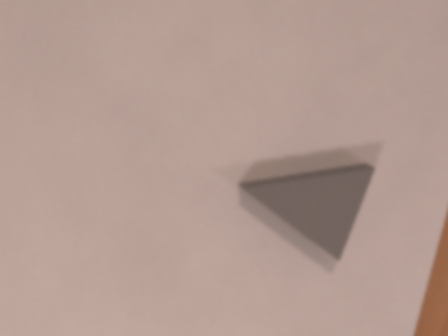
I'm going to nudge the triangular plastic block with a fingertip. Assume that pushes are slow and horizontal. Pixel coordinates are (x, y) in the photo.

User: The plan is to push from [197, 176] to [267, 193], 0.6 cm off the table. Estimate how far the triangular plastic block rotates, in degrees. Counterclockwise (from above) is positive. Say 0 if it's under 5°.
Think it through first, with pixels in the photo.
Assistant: In the photo, it goes mostly right.
The center of mass is at [315, 204].
The push's line passes through the center of mass.
Pushing right, through the center of mass, slides it with almost no turn.
Answer: 0
